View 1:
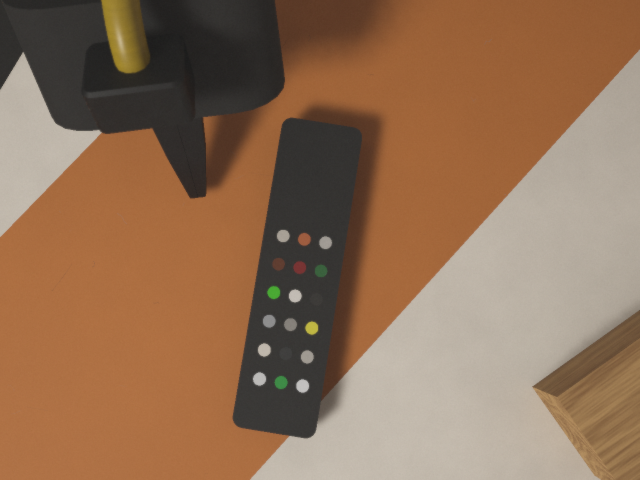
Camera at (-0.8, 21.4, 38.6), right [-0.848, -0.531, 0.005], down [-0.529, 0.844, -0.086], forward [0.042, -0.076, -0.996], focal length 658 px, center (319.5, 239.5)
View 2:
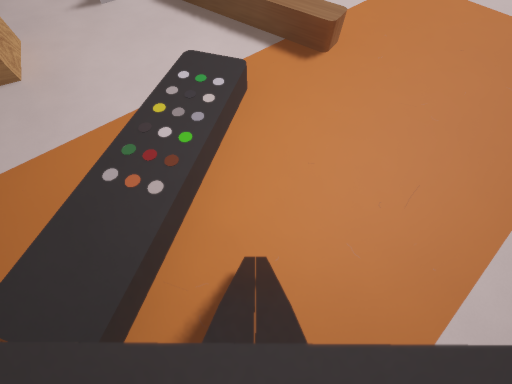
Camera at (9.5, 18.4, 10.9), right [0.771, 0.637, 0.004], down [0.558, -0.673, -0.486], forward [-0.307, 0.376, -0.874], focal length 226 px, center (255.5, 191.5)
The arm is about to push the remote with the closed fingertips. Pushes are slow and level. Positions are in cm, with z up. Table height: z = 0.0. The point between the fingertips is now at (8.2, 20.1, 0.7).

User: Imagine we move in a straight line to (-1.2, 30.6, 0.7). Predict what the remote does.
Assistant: It slides along with almost no turn.
